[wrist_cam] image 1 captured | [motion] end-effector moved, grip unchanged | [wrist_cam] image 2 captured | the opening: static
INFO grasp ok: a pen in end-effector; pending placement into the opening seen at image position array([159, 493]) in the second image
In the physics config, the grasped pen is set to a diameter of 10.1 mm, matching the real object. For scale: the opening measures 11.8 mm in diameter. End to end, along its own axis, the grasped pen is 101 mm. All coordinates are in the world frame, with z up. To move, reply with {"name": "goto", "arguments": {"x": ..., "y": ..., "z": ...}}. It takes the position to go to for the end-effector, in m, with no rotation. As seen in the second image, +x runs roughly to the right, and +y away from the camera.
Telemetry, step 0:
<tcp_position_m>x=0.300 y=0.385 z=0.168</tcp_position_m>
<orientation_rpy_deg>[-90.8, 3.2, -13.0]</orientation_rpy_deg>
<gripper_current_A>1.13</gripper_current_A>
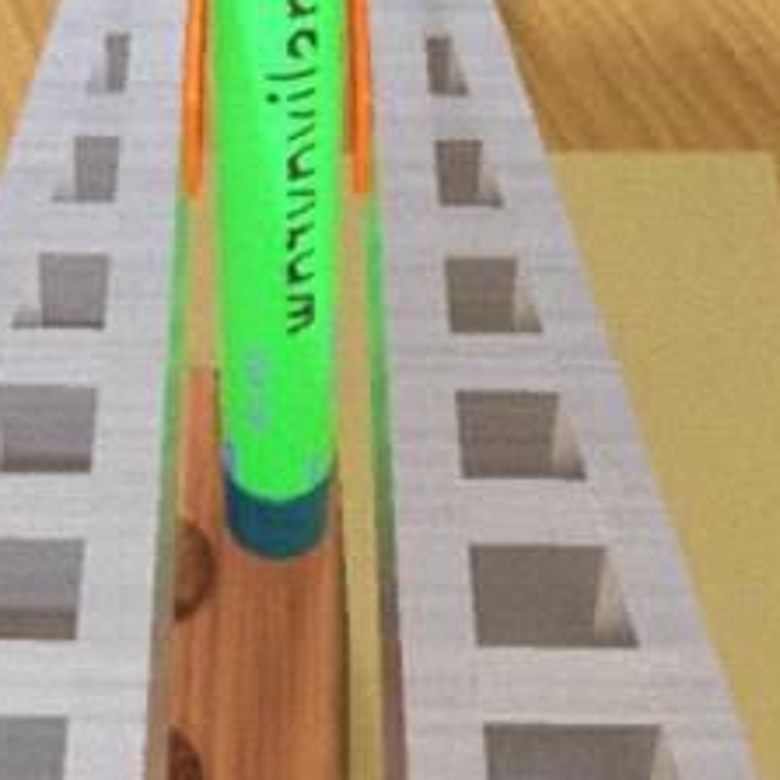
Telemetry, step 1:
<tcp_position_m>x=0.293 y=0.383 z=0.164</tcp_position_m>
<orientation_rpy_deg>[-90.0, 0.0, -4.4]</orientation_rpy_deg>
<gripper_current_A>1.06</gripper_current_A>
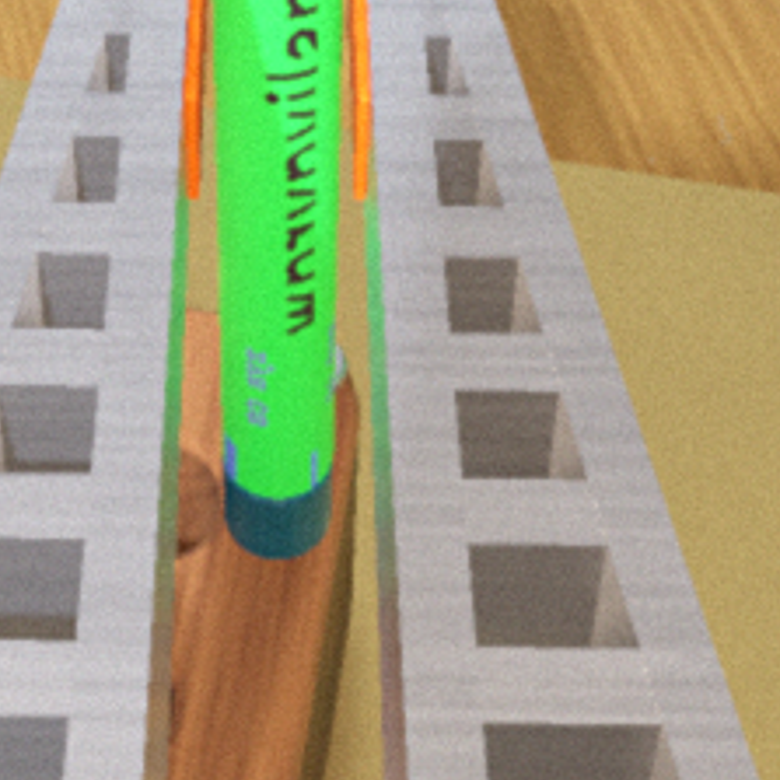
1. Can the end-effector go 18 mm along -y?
{"name": "goto", "arguments": {"x": 0.293, "y": 0.365, "z": 0.164}}

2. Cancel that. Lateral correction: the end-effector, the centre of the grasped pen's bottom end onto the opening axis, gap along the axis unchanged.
{"name": "goto", "arguments": {"x": 0.282, "y": 0.388, "z": 0.164}}

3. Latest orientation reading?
[-90.0, 0.0, -4.4]
